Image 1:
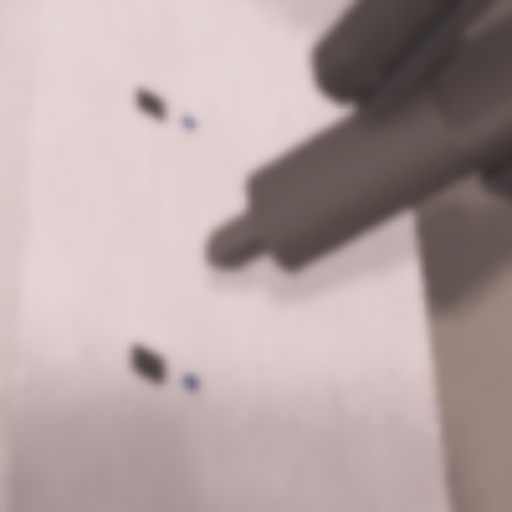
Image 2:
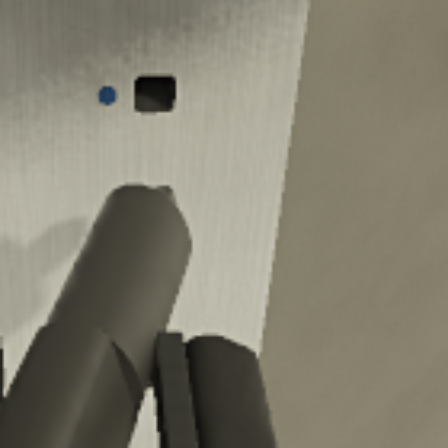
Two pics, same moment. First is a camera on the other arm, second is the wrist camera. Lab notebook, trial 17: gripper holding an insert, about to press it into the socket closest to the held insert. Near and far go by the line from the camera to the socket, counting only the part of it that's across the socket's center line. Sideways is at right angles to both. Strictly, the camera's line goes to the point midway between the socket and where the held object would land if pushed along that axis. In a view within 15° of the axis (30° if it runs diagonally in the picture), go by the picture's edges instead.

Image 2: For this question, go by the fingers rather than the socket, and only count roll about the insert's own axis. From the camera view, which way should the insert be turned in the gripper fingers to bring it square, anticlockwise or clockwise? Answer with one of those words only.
clockwise
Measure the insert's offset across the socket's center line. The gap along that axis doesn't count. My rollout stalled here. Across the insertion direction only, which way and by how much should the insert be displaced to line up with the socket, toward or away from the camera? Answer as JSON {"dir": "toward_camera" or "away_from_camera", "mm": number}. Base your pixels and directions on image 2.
{"dir": "toward_camera", "mm": 5.5}
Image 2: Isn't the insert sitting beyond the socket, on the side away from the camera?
Yes
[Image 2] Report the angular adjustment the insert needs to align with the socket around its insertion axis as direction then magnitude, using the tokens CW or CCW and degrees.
CW 17
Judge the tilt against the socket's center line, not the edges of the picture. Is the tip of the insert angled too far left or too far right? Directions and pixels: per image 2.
Too far right
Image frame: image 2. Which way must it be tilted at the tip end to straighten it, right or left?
left
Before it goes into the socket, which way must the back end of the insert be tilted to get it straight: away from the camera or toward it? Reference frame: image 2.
The back end must be tilted 3° away from the camera.
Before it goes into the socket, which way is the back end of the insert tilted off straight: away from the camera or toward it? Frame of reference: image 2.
The back end is tilted 3° toward the camera.
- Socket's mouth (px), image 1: (148,363)
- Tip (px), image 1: (209,259)
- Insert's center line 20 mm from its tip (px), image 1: (378,161)
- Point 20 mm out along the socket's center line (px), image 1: (268,242)
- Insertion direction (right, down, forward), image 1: [-0.53, 0.55, 0.64]
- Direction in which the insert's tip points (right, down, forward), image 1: [-0.75, 0.41, 0.52]
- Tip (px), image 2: (162,194)
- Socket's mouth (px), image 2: (154,94)
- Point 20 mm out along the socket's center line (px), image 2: (169,196)
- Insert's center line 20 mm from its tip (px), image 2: (113,313)
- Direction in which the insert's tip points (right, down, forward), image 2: [0.27, -0.61, 0.74]
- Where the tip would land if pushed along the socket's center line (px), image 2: (154,140)
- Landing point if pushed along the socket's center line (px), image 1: (147,323)
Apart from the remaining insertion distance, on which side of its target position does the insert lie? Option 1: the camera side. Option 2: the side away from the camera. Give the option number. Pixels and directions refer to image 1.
2
